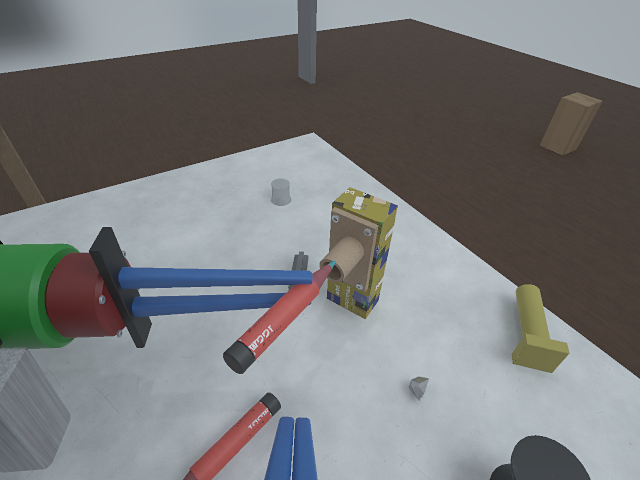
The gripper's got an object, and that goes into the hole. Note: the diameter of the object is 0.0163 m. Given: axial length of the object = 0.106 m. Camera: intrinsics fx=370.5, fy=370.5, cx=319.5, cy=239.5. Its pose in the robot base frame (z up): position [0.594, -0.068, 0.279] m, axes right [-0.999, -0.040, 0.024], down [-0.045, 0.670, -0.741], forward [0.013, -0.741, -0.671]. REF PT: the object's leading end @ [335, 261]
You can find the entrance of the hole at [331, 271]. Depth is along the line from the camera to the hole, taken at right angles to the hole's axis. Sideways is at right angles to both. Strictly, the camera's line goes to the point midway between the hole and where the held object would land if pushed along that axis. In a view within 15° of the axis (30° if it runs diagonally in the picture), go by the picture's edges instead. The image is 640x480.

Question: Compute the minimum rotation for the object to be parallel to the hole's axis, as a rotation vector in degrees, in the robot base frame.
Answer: [-1, 1, 1]

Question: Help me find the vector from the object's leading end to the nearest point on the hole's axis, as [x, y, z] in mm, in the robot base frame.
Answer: [3.8, -2.3, -16.2]

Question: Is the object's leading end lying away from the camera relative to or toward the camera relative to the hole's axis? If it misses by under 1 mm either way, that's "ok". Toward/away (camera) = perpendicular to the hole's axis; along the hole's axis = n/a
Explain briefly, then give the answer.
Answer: Leading end at [335, 261], hole at [331, 271]
Gap along the axis ≈ 3.2 mm
Pushed straight in, it lands at [337, 258]
Its miss has a component of 13.0 px toward the camera
Scale that way ≈ 0.78 px/mm
Offset = 13.0 / 0.78 = 16.7 mm
Final answer: Toward

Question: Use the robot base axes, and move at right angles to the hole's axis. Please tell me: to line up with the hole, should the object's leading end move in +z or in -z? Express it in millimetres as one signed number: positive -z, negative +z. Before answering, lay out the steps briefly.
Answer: Move right ≈ 2.9 mm, along [-0.77, 0.47, -0.43]
Move away from the camera ≈ 16.5 mm, along [0.36, -0.22, -0.90]
z: 2.9 × -0.43 + 16.5 × -0.9 = -16.1 mm
Final answer: 16.1

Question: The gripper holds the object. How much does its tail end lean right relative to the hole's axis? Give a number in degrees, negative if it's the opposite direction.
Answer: -2

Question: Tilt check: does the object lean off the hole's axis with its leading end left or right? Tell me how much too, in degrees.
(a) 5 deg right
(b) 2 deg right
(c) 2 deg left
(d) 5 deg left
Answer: b

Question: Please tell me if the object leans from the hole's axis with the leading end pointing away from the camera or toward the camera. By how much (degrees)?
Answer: Away, 1 deg
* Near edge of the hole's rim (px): [336, 266]
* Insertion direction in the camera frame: [0.56, -0.55, 0.62]
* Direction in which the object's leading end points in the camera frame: [0.58, -0.52, 0.63]
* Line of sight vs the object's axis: 51 deg
